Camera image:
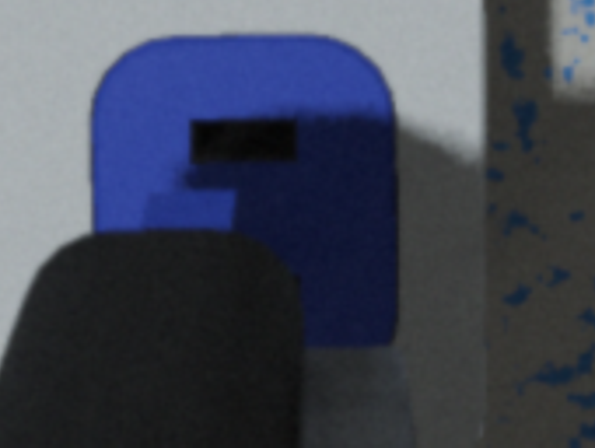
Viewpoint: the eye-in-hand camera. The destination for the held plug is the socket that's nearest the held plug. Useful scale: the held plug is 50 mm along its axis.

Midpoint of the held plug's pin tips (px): (195, 282)
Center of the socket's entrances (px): (245, 219)
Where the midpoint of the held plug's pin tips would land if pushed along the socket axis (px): (204, 231)
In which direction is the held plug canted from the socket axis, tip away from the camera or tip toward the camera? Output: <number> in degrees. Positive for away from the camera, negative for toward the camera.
0
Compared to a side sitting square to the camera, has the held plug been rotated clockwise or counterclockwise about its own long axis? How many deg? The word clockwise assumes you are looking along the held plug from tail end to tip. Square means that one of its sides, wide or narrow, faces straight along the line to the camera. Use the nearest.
Counterclockwise, 11 deg
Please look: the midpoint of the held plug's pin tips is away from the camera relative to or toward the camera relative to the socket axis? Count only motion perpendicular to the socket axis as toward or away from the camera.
Away
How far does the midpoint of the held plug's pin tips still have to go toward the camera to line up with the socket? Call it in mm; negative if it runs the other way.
+1.5
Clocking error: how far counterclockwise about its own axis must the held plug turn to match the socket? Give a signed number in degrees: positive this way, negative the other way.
0
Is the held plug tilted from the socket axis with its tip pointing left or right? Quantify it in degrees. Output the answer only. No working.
0 deg
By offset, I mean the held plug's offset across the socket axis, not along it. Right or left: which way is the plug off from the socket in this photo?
It's off to the left.
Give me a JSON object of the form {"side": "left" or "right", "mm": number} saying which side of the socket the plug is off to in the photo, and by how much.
{"side": "left", "mm": 3.0}
